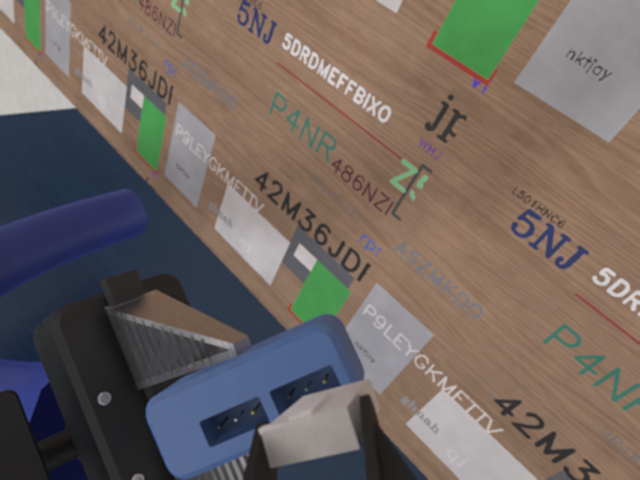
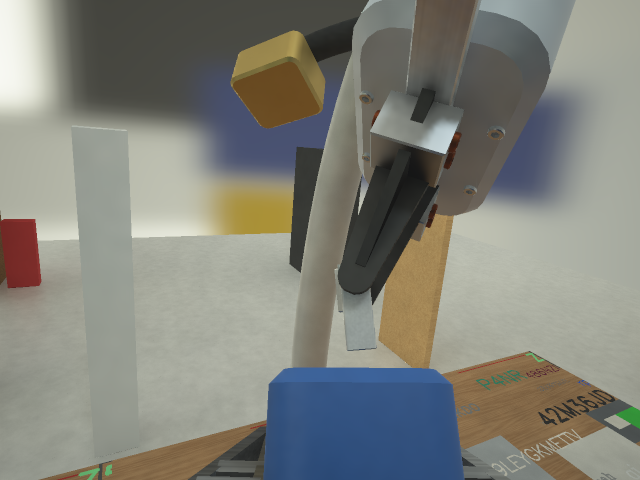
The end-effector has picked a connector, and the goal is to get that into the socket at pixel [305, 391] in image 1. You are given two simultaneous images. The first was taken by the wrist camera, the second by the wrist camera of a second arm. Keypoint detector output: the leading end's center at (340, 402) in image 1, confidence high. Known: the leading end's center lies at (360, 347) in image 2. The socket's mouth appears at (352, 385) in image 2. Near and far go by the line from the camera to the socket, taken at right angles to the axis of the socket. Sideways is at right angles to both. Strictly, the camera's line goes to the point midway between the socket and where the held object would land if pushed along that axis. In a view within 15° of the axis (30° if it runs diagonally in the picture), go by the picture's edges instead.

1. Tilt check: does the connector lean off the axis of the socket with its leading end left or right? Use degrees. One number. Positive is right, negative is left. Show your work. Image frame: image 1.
Leading end at (340, 402)
20 mm back along its center line: (314, 431)
If it were straight, that would be at (332, 433)
The difference has a component of 17.6 px left
At about 4.41 px/mm, that's 17.6 / 4.41 = 4.0 mm
Its back end leans asin(4.0 / 20) = 12° that way, so its leading end points right
Answer: 12

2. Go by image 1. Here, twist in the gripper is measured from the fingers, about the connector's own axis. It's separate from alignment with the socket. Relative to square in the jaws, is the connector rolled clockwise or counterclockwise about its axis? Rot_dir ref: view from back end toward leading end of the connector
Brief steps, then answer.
Across its leading end, its midline runs from (334, 387) to (345, 418)
Square in the fingers, that would run from (335, 387) to (344, 418)
So it's rolled about 2° counterclockwise
Answer: counterclockwise

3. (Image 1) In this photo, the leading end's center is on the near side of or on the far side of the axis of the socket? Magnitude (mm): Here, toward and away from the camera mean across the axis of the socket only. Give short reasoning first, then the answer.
Image 1: leading end at (340, 402), socket at (305, 391)
Image 2: leading end at (360, 347), socket at (352, 385)
Let g be the gap along the axis, d the offset away from image 1's camera, and s the offset to the right in image 1
s ≈ 10.3 mm
In image 1 it looks -1.8 mm out along the axis: 0.35 g + 0.93 d - 0.1 s = -1.8
In image 2 it looks 10.7 mm out along the axis: 1.0 g + 0.03 d - 0.04 s = 10.7
Solving: g = 11.3 mm, d = -5.1 mm
Answer: near side, 5.1 mm

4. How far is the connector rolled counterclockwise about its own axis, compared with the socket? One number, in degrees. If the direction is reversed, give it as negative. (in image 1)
-5
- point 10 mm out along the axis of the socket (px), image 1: (299, 402)
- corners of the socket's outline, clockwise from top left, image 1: (268, 391), (331, 364), (343, 391), (280, 418)
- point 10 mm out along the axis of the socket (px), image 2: (351, 346)
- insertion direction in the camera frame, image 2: [-0.01, 0.92, -0.40]
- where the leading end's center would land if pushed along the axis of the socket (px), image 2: (362, 387)
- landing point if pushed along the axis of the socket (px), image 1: (343, 389)
